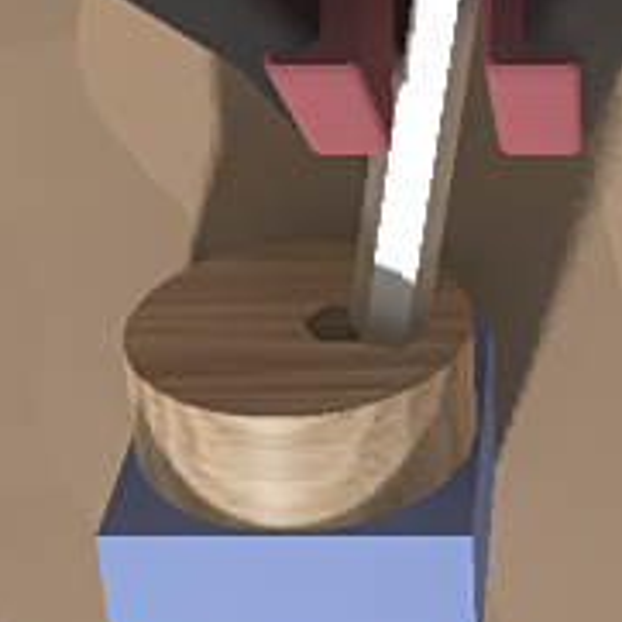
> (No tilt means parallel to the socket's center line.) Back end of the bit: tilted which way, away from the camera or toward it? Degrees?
Toward the camera, 6°
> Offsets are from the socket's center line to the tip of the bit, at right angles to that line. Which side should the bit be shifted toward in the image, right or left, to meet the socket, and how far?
Left, 4 mm
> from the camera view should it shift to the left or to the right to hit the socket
to the left
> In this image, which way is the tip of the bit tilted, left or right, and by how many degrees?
Left, 9 degrees
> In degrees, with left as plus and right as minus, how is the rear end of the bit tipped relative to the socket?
-9°
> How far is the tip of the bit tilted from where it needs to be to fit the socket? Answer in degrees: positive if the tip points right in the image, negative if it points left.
-9°
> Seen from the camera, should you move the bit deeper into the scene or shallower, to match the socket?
Deeper
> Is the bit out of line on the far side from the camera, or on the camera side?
On the camera side, 3 mm.
